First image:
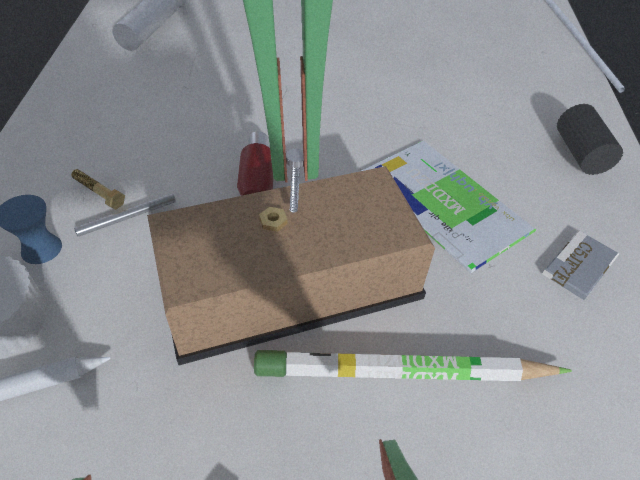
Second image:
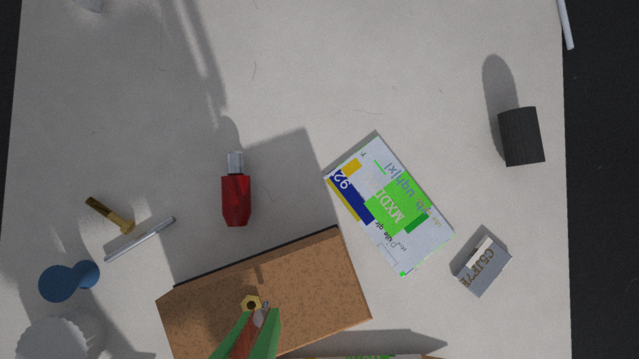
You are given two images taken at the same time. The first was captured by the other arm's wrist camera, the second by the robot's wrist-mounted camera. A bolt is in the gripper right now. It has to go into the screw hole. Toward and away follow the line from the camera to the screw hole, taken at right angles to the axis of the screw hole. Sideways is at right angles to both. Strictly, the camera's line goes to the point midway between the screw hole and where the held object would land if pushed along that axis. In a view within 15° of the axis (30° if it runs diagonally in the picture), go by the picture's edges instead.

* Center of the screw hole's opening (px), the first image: (273, 216)
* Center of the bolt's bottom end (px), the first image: (293, 209)
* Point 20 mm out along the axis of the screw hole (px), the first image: (271, 176)
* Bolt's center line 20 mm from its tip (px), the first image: (295, 166)
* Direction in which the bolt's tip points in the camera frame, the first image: [-0.08, 0.67, 0.74]
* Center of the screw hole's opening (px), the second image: (251, 305)
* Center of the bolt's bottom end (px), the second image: (266, 303)
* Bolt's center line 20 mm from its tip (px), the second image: (262, 315)
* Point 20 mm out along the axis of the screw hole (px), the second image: (243, 319)
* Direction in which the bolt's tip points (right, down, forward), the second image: [-0.07, 0.12, 0.99]
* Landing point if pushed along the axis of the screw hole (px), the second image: (266, 301)
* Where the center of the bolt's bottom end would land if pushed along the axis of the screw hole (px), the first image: (293, 214)

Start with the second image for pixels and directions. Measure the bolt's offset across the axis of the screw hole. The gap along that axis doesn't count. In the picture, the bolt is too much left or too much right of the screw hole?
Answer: Too much right

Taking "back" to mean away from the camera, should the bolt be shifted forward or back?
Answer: back

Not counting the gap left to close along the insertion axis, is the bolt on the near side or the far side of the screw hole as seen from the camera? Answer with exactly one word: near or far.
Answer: near

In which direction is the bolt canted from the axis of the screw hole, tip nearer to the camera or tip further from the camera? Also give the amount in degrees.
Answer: Further, 3°
